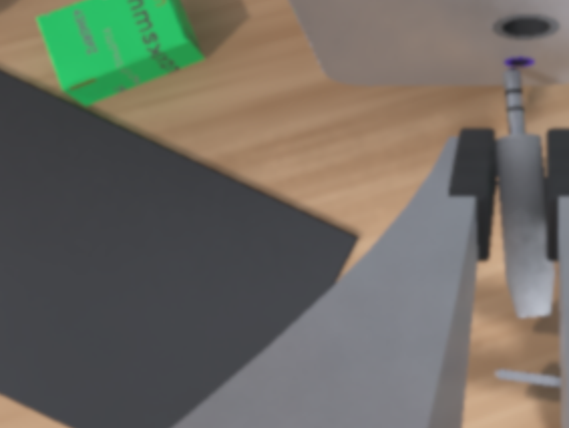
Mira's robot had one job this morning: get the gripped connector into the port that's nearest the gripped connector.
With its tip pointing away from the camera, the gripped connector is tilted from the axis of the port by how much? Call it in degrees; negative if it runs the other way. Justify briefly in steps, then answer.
If it were straight, the gripped connector would be seen about 71° from end-on
It's seen about 72° from end-on
Its tail end leans 72 - 71 = 1° farther from the camera, so its tip points closer to the camera
Final answer: -1

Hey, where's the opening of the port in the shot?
(519, 62)

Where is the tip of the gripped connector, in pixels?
(511, 70)

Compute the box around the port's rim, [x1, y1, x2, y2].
[509, 58, 529, 65]

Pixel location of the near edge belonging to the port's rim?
(519, 58)

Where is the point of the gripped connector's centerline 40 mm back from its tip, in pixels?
(530, 277)

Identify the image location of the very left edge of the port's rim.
(509, 62)

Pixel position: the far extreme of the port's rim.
(519, 65)

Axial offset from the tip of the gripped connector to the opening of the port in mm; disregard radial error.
1.1 mm

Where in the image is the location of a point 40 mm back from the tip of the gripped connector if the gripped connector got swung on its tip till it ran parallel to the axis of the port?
(517, 278)
